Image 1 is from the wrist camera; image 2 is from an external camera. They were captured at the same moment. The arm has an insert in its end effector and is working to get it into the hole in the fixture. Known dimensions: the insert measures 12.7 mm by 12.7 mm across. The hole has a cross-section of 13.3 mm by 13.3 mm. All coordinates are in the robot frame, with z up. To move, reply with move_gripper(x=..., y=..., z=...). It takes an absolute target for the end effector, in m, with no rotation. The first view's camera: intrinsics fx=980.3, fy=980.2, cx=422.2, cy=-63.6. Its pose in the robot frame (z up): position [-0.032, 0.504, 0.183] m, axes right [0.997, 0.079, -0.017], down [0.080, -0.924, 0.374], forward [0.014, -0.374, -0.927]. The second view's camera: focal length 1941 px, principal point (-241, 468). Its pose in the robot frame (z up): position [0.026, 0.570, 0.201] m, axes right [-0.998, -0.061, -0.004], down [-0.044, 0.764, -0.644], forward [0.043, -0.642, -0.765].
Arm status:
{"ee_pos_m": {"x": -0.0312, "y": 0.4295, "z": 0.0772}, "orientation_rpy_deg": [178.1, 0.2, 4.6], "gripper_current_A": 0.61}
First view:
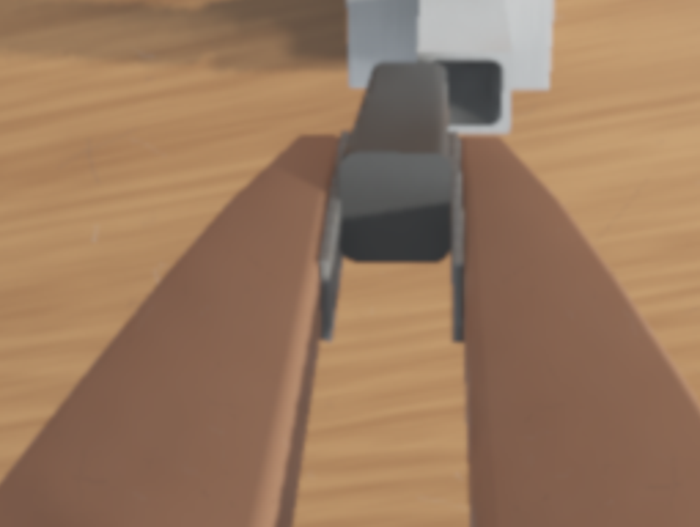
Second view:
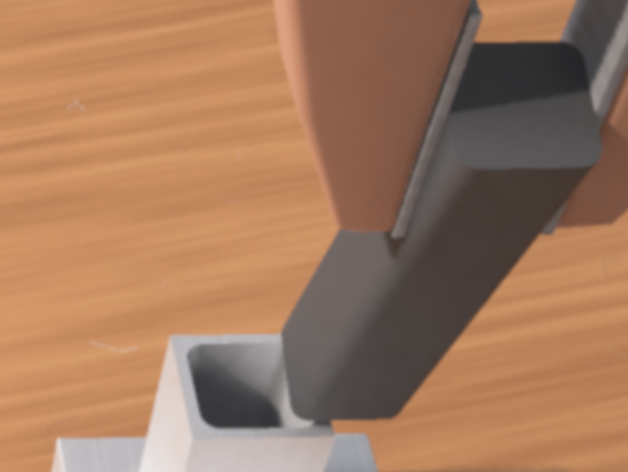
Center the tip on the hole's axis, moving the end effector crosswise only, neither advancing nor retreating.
move_gripper(x=-0.0216, y=0.4296, z=0.0772)
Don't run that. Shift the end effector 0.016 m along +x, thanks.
move_gripper(x=-0.0152, y=0.4295, z=0.0772)
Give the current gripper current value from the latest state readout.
0.61 A
